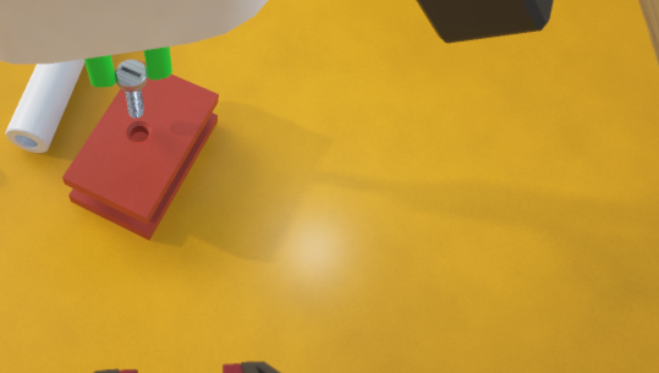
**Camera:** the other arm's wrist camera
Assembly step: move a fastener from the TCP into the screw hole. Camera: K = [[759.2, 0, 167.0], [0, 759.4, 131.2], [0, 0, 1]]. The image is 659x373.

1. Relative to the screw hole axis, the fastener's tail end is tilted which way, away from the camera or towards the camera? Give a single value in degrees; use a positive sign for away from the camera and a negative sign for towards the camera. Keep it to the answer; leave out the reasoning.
0
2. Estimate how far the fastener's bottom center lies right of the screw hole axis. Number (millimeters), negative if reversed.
-0.1
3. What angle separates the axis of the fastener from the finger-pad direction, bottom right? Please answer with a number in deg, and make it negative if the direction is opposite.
-2
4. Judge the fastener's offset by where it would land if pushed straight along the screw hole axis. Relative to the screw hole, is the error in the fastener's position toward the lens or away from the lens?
Away from the lens
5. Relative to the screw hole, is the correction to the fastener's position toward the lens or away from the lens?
Toward the lens
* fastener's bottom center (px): (136, 112)
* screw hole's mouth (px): (139, 132)
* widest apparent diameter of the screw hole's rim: 19 px
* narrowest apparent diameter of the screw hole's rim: 16 px
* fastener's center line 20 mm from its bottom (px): (131, 77)
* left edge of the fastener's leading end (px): (128, 113)
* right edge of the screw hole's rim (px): (148, 130)
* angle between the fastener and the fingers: 2 degrees
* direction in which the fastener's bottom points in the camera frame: [0.03, 0.49, 0.87]
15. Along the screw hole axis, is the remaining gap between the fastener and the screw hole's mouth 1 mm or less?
no
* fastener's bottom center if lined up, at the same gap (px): (138, 122)
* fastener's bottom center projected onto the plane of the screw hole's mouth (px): (137, 121)
